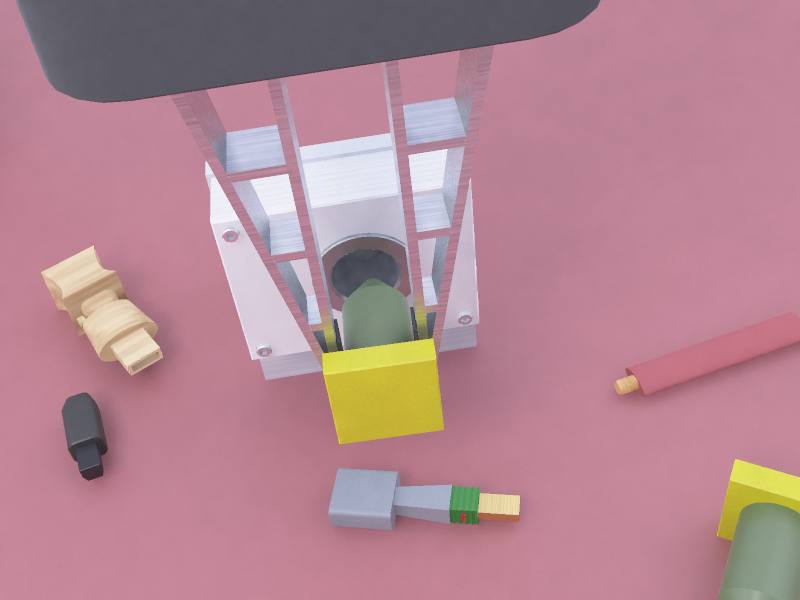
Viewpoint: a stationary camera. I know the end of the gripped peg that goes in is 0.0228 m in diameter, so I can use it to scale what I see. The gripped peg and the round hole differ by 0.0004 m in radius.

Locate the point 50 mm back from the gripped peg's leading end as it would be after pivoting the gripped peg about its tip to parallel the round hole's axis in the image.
(389, 393)
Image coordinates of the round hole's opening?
(365, 277)
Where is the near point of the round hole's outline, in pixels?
(361, 251)
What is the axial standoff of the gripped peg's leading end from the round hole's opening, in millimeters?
1.7 mm
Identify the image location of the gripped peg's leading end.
(372, 283)
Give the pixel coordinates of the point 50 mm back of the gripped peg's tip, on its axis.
(384, 391)
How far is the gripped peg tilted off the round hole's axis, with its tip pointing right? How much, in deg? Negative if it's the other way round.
2
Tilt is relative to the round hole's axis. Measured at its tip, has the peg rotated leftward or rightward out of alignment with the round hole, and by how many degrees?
Rightward, 2°
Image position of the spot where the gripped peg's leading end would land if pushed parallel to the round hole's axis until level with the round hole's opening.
(372, 280)
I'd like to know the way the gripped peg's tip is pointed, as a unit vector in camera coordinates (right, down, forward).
[-0.09, -0.68, 0.73]
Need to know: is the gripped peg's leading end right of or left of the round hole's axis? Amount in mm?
Right, 2.0 mm
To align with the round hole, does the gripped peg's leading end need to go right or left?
Left
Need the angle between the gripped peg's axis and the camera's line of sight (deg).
42°
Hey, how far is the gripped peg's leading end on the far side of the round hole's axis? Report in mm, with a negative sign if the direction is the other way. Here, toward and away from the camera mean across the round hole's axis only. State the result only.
2.0
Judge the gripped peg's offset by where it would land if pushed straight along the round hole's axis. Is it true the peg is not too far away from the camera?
No
